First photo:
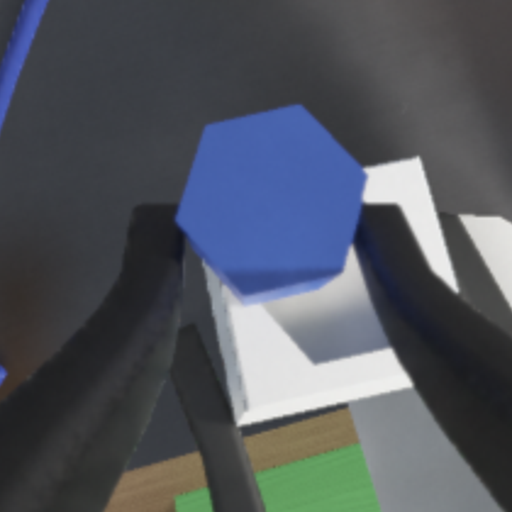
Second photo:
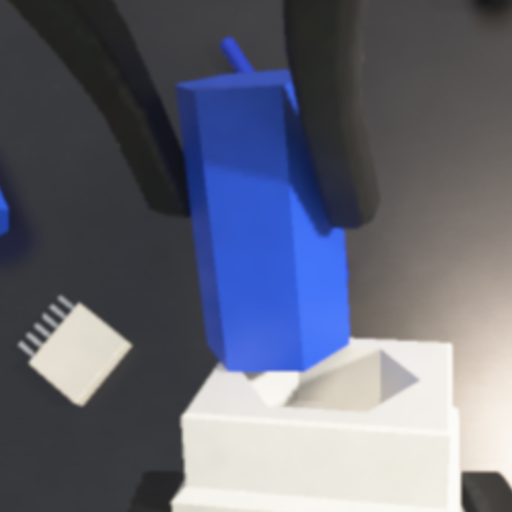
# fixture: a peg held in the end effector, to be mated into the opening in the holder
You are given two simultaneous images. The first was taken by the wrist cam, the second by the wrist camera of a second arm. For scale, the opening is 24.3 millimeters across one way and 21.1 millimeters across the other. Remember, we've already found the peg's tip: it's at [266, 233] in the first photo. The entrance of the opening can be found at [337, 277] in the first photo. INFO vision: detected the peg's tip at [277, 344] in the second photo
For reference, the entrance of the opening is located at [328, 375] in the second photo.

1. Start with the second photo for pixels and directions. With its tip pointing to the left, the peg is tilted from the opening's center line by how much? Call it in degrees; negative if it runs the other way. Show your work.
Tip at [277, 344]
30 mm back along its center line: [258, 135]
If it were straight, that would be at [272, 133]
The difference has a component of 13.4 px to the left
At about 7.59 px/mm, that's 13.4 / 7.59 = 1.8 mm
Its tail end leans asin(1.8 / 30) = 3° that way, so its tip points to the right
Answer: -3
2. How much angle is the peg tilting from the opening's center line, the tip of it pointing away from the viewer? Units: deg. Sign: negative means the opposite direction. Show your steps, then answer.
Tip at [277, 344]
30 mm back along its center line: [258, 135]
If it were straight, that would be at [272, 133]
The difference has a component of 1.3 px toward the viewer
At about 0.96 px/mm, that's 1.3 / 0.96 = 1.4 mm
Its tail end leans asin(1.4 / 30) = 3° that way, so its tip points away from the viewer
Answer: +3
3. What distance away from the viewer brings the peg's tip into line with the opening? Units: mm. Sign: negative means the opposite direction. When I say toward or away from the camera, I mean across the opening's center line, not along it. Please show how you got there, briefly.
Tip at [277, 344], opening at [328, 375]
Gap along the axis ≈ 0.9 mm
Pushed straight in, it lands at [277, 350]
Its miss has a component of 25.5 px away from the viewer
Scale that way ≈ 2.76 px/mm
Offset = 25.5 / 2.76 = 9.2 mm
Answer: -9.2
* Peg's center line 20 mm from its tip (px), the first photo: [269, 216]
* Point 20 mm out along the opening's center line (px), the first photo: [358, 257]
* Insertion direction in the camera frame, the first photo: [-0.01, 0.39, 0.92]
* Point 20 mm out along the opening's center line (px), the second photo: [328, 228]
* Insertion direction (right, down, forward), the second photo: [0.03, 0.95, 0.32]
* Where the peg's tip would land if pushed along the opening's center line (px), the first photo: [265, 234]
